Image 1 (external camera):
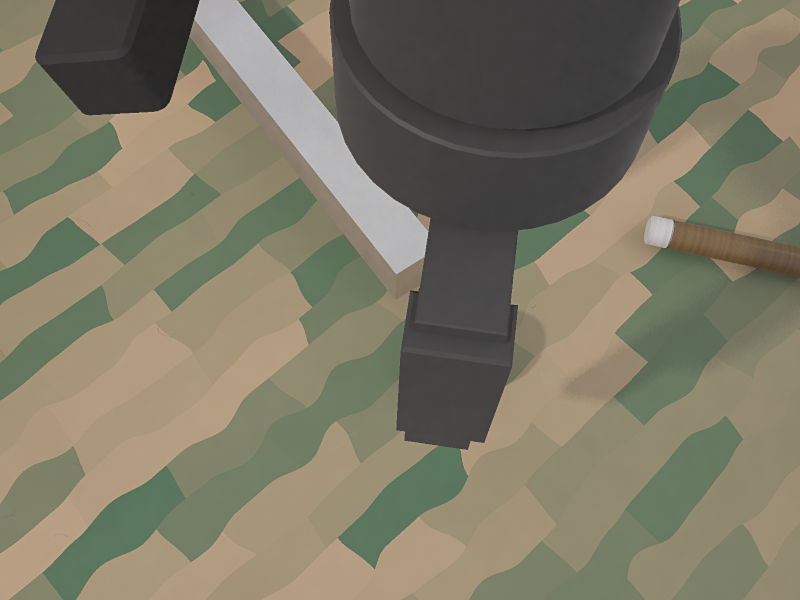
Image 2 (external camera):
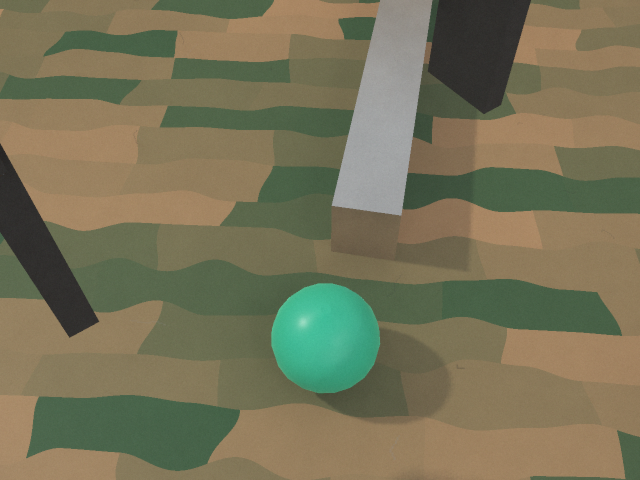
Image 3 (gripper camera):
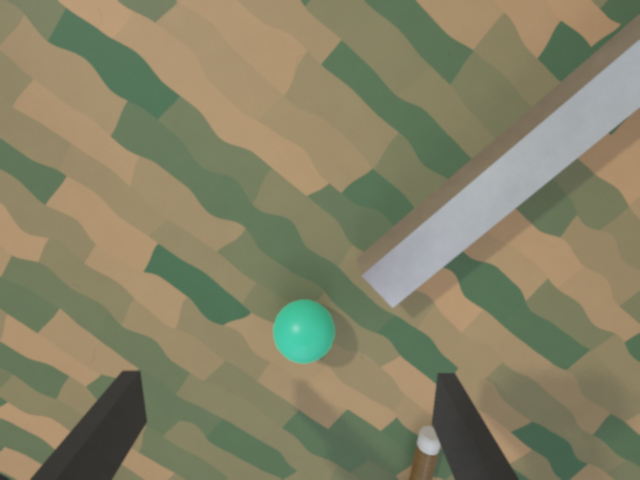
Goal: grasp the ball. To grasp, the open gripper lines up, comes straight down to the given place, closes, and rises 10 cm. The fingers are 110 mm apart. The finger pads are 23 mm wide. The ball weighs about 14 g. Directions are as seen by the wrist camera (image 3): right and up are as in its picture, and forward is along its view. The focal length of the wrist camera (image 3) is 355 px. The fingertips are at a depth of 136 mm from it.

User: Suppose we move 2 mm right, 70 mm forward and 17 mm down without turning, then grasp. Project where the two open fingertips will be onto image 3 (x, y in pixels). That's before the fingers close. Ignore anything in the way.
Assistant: (208, 371) and (398, 373)

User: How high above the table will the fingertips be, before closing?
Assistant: 22 mm

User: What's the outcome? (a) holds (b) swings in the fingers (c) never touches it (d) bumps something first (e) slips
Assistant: e

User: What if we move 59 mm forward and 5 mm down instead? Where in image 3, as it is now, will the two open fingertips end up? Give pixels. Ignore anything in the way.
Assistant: (198, 356) and (399, 358)

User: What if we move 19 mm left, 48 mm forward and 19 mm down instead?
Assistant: (155, 390) and (368, 392)

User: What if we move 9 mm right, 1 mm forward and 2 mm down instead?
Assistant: (169, 397) and (454, 399)
